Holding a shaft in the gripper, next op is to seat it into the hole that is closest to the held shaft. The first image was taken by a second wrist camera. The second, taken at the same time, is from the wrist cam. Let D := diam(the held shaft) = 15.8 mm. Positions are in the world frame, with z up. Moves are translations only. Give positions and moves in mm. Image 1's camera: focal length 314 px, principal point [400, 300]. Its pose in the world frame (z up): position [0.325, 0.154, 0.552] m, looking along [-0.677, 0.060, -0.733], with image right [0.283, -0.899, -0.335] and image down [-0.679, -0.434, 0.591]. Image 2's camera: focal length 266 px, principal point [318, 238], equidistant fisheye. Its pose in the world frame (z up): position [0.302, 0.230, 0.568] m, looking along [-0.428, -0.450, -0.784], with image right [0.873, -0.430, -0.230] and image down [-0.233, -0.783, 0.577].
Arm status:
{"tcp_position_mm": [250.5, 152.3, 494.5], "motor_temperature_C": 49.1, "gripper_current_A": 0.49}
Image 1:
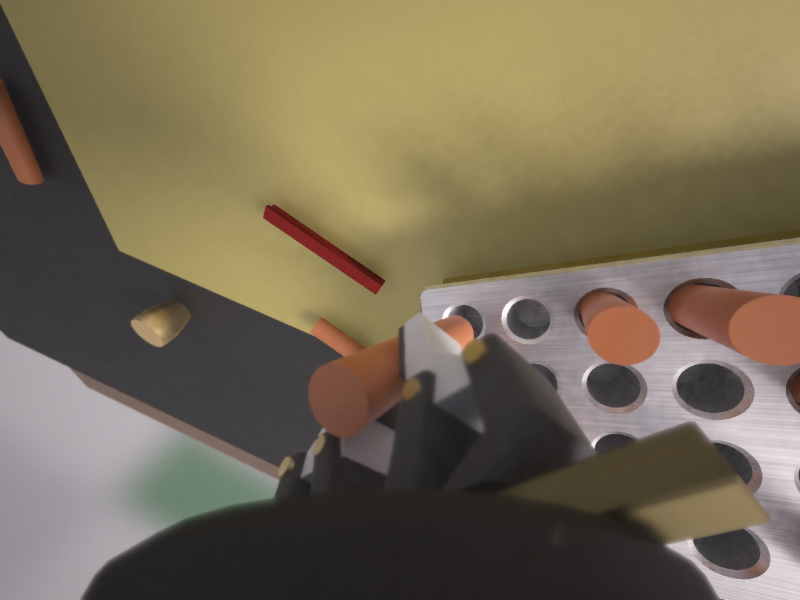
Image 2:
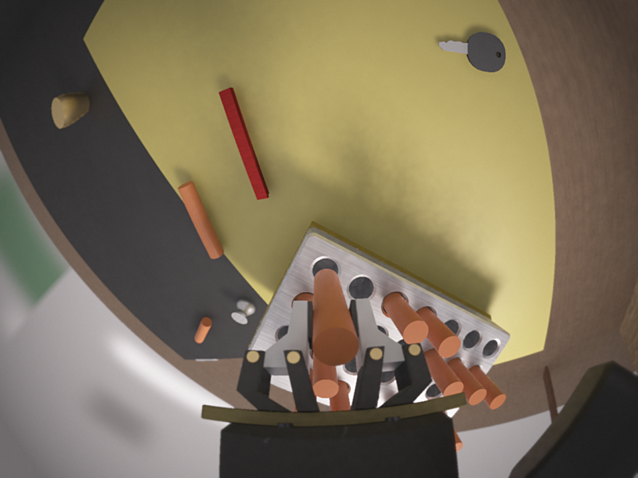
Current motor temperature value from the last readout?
49.1 C
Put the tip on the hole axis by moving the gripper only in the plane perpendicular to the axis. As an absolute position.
[251.0, 154.0, 493.6]
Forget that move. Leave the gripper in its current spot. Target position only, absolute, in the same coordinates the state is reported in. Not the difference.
[250.5, 152.3, 494.5]
